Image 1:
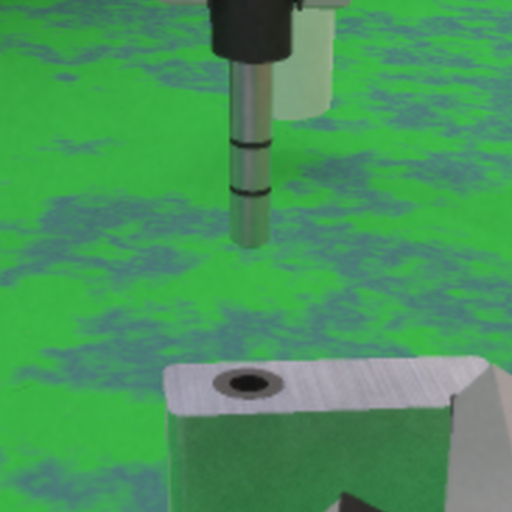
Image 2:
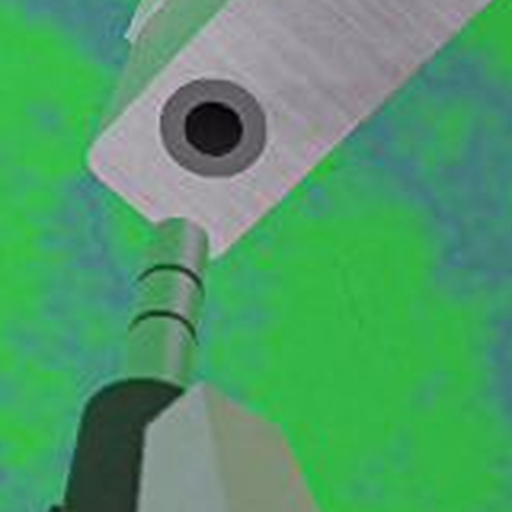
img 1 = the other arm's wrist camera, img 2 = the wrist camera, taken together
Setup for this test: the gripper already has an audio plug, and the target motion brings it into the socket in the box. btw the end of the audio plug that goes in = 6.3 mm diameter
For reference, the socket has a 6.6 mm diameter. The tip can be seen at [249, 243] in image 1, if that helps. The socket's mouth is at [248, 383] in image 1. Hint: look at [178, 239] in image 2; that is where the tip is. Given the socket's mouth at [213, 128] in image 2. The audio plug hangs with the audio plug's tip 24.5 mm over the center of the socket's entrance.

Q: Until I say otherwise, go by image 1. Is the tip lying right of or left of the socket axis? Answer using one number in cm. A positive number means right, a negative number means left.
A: 0.0
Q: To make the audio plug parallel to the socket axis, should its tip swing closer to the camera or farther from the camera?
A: Closer
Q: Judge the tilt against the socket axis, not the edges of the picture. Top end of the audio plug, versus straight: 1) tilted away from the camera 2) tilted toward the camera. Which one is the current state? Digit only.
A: 2
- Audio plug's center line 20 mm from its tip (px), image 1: [250, 118]
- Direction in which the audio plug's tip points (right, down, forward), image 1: [-0.08, 0.82, 0.57]
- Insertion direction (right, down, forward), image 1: [-0.07, 0.87, 0.50]
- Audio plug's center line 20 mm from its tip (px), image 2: [158, 361]
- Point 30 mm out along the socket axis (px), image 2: [169, 267]
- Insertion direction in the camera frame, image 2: [0.18, -0.61, 0.77]
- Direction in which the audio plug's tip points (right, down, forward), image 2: [0.11, -0.66, 0.74]
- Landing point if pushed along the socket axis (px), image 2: [213, 128]
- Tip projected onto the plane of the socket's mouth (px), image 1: [248, 383]
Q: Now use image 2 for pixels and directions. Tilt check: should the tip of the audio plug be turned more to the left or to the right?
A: right
